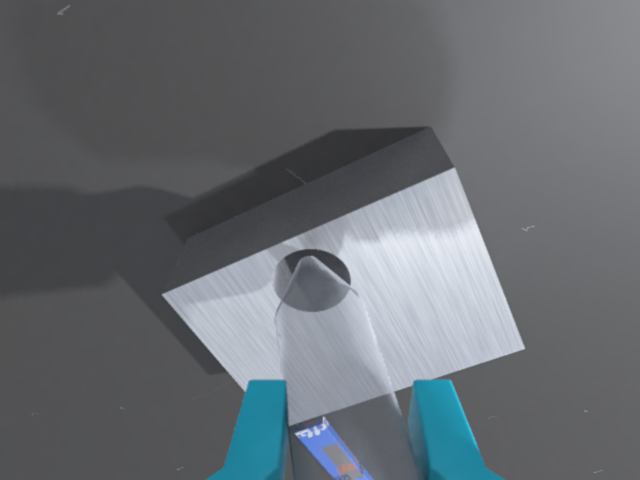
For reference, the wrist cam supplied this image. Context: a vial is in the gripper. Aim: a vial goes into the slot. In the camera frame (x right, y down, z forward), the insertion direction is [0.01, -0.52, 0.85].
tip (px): (308, 263)
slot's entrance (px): (311, 281)
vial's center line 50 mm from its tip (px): (337, 392)
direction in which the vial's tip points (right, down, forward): [-0.17, -0.59, 0.79]
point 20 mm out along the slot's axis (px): (309, 319)
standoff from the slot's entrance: 7.0 mm
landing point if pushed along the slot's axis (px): (308, 252)
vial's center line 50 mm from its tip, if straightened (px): (302, 382)
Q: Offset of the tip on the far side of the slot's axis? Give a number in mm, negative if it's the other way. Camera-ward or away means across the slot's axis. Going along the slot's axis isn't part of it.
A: -12.6
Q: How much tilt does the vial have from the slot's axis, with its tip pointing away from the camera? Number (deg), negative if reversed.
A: -5
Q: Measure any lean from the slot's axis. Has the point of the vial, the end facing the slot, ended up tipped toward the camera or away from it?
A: Toward the camera
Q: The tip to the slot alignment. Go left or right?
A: right
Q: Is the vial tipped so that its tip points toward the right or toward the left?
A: Its tip points toward the left.
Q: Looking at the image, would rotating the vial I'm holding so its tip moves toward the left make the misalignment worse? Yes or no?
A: Yes
